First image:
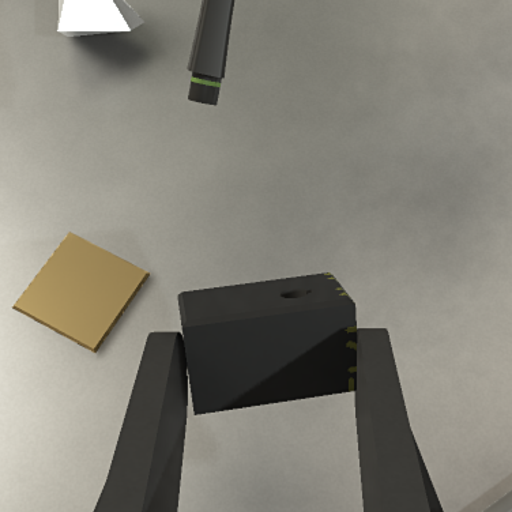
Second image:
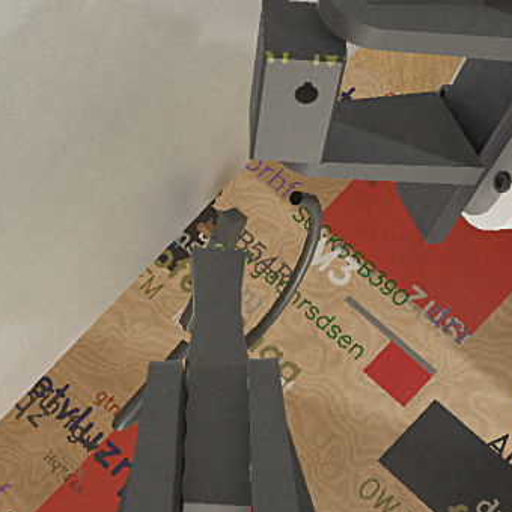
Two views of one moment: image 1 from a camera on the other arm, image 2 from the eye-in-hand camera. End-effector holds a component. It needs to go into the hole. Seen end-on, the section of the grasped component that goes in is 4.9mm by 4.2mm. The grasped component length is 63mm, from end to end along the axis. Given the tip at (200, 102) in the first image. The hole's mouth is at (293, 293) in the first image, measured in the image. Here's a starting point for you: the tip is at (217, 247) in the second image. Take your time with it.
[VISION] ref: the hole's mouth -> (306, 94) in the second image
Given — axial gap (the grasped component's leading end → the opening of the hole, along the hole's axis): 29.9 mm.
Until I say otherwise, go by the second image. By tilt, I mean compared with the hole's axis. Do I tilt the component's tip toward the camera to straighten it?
Yes.

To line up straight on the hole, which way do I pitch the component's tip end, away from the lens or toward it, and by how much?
Toward the lens, 17°
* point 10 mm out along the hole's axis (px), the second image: (308, 131)
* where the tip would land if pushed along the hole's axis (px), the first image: (219, 273)
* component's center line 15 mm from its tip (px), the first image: (217, 6)
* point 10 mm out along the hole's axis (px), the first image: (289, 233)
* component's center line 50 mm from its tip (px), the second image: (216, 447)

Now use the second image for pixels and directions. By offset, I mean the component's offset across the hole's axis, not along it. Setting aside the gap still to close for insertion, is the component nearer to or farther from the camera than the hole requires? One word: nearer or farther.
farther
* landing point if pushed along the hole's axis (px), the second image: (220, 130)

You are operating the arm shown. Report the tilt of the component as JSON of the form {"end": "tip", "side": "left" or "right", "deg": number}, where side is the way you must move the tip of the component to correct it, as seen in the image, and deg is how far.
{"end": "tip", "side": "right", "deg": 2}

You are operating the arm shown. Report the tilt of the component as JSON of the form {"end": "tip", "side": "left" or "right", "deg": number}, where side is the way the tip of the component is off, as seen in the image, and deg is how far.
{"end": "tip", "side": "left", "deg": 2}

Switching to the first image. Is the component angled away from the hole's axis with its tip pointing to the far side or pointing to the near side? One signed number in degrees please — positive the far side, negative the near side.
-2

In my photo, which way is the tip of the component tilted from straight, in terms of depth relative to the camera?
Toward the camera
